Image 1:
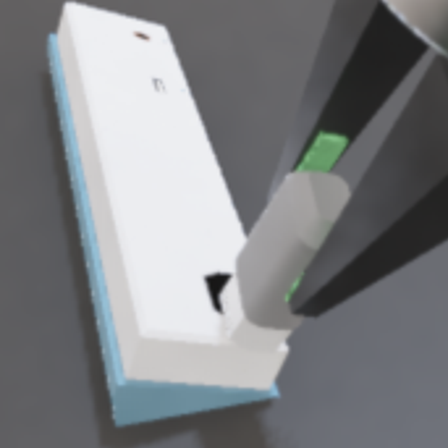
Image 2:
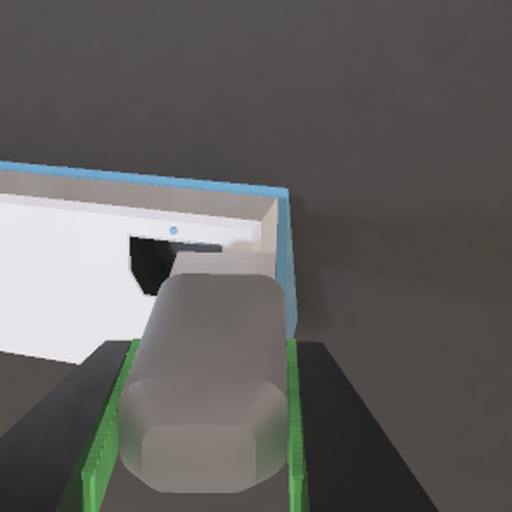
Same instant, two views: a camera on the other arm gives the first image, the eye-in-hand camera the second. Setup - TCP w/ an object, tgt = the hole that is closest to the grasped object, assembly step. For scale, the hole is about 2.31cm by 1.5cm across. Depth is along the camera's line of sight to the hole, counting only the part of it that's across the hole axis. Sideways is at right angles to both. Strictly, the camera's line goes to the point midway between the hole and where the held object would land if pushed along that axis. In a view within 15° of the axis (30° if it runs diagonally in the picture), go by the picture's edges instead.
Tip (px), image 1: [246, 319]
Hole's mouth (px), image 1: [230, 295]
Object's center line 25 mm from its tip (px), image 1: [281, 269]
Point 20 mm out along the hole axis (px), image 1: [252, 244]
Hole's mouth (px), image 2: [174, 270]
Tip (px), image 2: [226, 280]
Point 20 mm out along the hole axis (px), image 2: [137, 312]
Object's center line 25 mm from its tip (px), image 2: [217, 341]
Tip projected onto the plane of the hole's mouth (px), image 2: [230, 275]
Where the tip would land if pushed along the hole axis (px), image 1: [243, 326]
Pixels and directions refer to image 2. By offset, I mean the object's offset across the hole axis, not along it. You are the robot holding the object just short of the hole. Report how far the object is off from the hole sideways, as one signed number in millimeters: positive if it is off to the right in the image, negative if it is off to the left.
+11.3 mm
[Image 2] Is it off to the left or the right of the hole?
right
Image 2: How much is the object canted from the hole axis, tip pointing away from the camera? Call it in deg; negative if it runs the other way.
8
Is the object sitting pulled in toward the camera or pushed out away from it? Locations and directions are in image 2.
Pulled in toward the camera, 8.5 mm.
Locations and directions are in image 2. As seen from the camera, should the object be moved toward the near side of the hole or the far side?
far
